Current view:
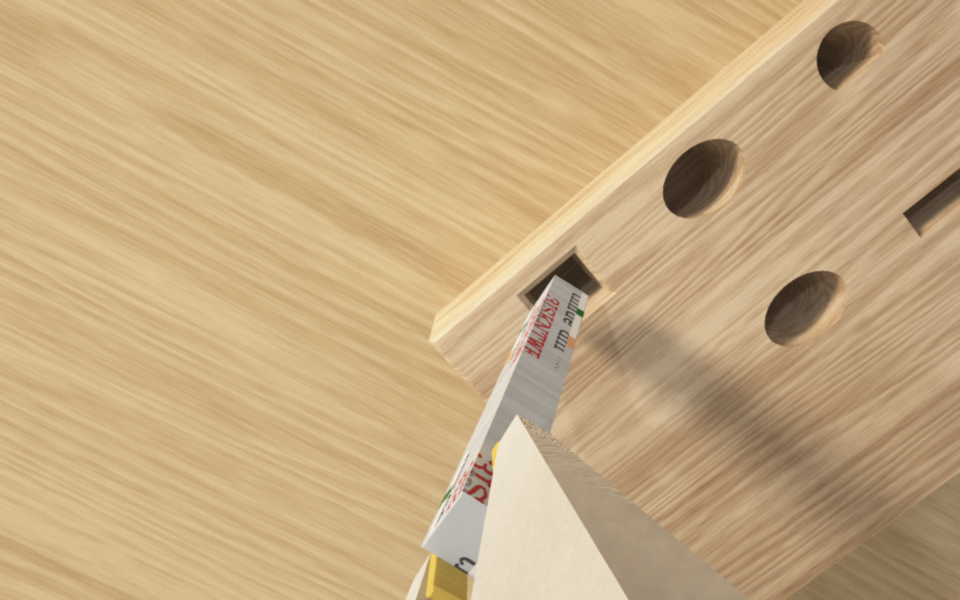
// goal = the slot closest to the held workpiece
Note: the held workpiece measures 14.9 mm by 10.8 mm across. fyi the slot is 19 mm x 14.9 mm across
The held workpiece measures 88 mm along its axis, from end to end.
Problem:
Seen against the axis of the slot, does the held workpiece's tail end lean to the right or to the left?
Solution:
Left
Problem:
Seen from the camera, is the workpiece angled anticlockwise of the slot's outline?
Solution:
Yes
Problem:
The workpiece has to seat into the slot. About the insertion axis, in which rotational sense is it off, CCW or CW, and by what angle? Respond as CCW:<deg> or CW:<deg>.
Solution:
CCW:19
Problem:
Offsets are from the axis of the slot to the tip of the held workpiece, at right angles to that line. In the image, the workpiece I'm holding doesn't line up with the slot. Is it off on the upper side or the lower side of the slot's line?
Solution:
lower
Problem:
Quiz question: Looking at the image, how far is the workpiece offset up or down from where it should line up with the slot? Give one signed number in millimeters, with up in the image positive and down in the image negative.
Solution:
-1.3 mm
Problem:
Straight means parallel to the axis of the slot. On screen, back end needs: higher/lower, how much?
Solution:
Higher, 14°
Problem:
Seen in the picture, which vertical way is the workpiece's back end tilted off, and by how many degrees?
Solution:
Down, 14°
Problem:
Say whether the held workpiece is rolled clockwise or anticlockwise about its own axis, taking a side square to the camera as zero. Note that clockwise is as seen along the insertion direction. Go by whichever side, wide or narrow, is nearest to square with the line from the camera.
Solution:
Clockwise
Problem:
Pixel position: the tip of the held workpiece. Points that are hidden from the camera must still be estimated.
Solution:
(557, 305)
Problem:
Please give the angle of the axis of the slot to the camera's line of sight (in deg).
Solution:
13
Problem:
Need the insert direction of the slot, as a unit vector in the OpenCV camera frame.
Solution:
[-0.01, -0.18, 0.98]
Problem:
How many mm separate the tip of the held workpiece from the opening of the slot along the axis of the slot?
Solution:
Unclear from nearly end-on: roughly 0 to 16 mm. A look from the side would settle it.
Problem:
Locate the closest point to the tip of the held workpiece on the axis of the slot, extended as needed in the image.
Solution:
(571, 300)
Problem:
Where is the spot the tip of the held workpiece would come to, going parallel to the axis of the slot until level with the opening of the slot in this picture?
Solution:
(553, 298)
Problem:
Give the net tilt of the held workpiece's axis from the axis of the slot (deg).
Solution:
21
